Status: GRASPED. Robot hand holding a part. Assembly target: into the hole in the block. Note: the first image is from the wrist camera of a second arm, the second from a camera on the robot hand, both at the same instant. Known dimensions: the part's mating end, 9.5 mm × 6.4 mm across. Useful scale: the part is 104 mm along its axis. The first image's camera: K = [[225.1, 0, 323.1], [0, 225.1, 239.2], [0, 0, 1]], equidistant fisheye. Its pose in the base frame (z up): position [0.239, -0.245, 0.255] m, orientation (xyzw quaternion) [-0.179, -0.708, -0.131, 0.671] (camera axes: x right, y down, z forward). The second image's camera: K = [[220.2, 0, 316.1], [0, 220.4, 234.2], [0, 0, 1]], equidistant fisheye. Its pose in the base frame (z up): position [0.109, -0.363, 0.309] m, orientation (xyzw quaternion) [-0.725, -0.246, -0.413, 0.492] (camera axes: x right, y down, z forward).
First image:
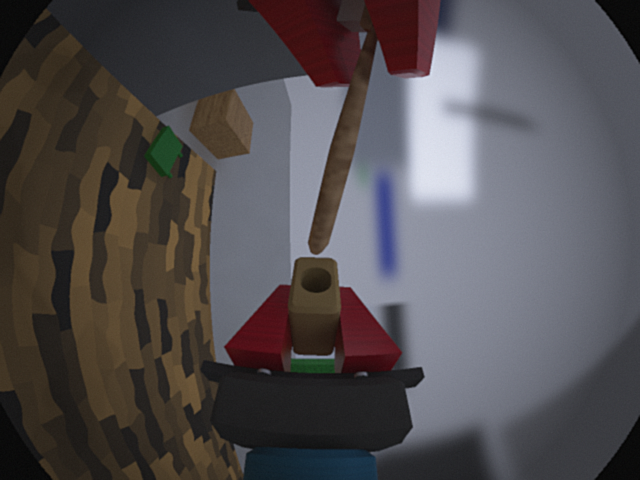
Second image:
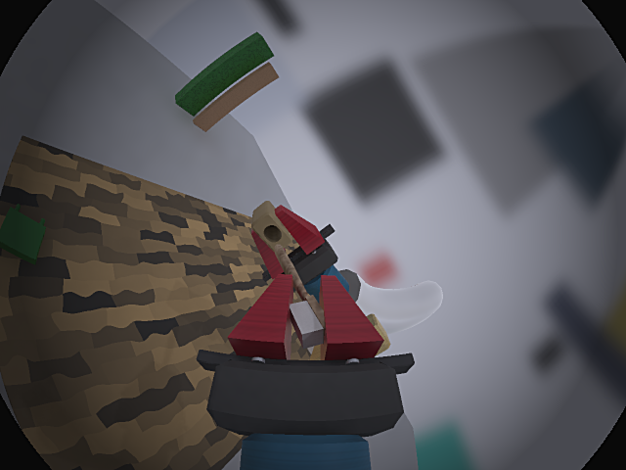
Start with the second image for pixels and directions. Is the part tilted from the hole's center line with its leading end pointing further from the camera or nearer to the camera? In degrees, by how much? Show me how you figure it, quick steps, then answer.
Leading end at (277, 247)
50 mm back along its center line: (293, 277)
If it were straight, that would be at (283, 285)
The difference has a component of 6.4 px nearer to the camera
At about 1.3 px/mm, that's 6.4 / 1.3 = 4.9 mm
Its rear end leans asin(4.9 / 50) = 6° that way, so its leading end points further from the camera
Answer: Further, 6 degrees

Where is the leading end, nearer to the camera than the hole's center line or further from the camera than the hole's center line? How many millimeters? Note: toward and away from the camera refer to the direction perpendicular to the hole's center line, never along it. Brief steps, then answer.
The second image: leading end at (277, 247), hole at (272, 233)
The first image: leading end at (316, 251), hole at (316, 279)
Let g be the gap along the axis, d the offset away from the second image's camera, and s the offset to the right in the second image
s ≈ 2.3 mm
In the second image it looks 11.6 mm out along the axis: 0.41 g + 0.91 d - 0.01 s = 11.6
In the first image it looks 10.9 mm out along the axis: 0.74 g - 0.57 d - 0.37 s = 10.9
Solving: g = 19.1 mm, d = 4.2 mm
Answer: Further, 4.2 mm

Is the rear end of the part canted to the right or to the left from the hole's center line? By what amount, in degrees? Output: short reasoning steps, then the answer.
Leading end at (277, 247)
50 mm back along its center line: (293, 277)
If it were straight, that would be at (283, 285)
The difference has a component of 11.6 px to the right
At about 1.64 px/mm, that's 11.6 / 1.64 = 7.1 mm
Its rear end leans asin(7.1 / 50) = 8° that way, so its leading end points to the left
Answer: Right, 8 degrees

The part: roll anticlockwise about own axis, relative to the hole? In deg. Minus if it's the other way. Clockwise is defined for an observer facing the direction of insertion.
-35

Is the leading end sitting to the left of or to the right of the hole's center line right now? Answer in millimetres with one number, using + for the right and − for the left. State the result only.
+2.3

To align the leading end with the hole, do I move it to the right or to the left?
Left
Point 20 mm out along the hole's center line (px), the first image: (317, 242)
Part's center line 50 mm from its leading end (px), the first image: (350, 117)
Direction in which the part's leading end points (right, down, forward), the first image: [-0.22, 0.83, 0.52]
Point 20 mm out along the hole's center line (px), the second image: (273, 244)
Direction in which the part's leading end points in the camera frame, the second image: [-0.36, -0.30, 0.88]
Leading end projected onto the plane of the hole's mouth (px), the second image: (275, 237)
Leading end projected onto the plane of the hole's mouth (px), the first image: (315, 286)

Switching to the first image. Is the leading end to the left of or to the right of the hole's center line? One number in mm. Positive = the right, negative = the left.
-0.3
